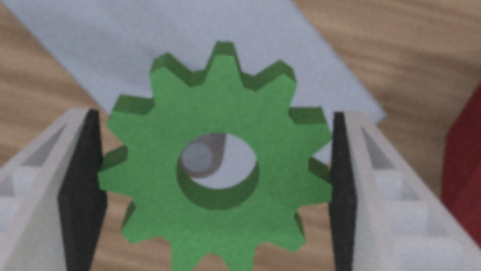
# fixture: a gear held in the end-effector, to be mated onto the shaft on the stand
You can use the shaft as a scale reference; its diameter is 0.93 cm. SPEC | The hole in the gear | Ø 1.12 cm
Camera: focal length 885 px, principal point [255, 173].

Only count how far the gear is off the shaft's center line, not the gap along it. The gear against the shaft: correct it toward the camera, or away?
away

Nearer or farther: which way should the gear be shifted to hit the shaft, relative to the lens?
Farther

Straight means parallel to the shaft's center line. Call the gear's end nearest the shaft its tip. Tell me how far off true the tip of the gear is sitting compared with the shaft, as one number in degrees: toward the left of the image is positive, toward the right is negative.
2.6°

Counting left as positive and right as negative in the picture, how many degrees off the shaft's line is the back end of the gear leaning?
-2.6°

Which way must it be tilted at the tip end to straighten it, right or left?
right

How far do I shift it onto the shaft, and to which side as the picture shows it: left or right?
3.1 mm to the left

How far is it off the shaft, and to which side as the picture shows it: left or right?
3.1 mm to the right

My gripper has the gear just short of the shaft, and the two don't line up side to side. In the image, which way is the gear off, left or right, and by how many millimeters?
Right, 3.1 mm
